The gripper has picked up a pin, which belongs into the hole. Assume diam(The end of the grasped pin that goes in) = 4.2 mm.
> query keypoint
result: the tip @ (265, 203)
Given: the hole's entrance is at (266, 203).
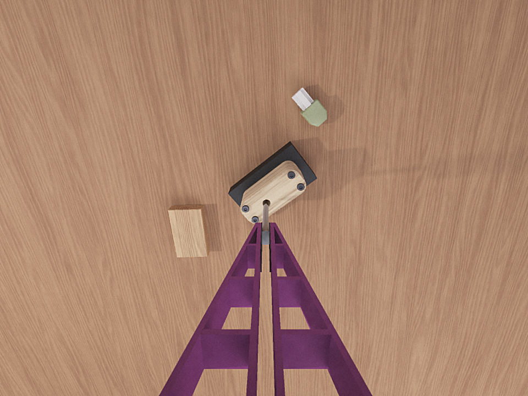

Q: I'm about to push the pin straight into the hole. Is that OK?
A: No. Shift the pin 2.6 mm further from the camera. Then guide it straight in.

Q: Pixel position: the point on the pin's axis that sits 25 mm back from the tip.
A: (265, 216)

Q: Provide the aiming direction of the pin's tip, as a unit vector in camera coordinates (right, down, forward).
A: [0.00, -0.33, 0.94]

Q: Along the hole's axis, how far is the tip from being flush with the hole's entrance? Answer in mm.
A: 7.1 mm

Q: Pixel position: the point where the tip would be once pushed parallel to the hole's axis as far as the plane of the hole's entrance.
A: (265, 200)

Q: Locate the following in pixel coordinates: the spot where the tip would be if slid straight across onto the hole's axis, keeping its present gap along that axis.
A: (266, 206)

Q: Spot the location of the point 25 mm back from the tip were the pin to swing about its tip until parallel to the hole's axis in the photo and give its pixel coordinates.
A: (265, 217)
